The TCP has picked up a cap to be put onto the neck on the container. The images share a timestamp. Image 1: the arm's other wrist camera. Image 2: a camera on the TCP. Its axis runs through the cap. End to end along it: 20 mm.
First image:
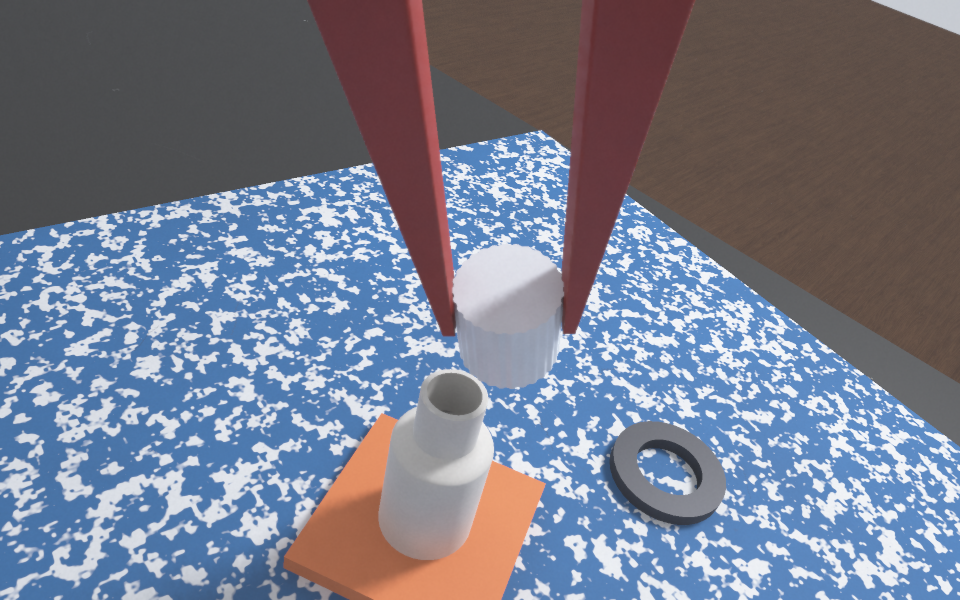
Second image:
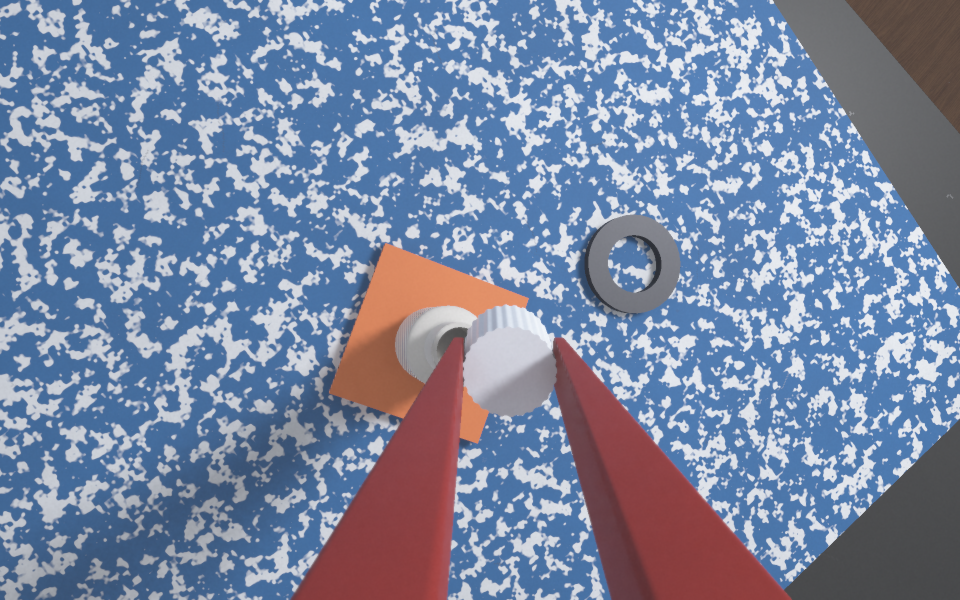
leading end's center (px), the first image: (509, 344)
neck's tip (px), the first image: (454, 393)
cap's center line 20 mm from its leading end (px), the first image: (507, 288)
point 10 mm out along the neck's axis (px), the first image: (462, 361)
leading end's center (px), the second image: (507, 345)
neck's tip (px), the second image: (459, 350)
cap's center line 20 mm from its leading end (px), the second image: (509, 371)
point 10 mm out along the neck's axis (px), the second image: (467, 352)
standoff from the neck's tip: 15.2 mm
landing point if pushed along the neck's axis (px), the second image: (492, 343)
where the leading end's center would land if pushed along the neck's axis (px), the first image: (495, 393)

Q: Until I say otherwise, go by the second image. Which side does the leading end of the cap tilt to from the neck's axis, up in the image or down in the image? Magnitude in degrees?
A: up, 15°

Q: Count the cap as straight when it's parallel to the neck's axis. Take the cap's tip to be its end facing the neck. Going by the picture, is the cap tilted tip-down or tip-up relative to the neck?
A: tip-up

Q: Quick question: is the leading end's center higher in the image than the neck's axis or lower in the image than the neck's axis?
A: higher

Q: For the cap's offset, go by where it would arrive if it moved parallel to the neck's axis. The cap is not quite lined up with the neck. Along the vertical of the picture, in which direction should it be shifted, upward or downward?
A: Downward
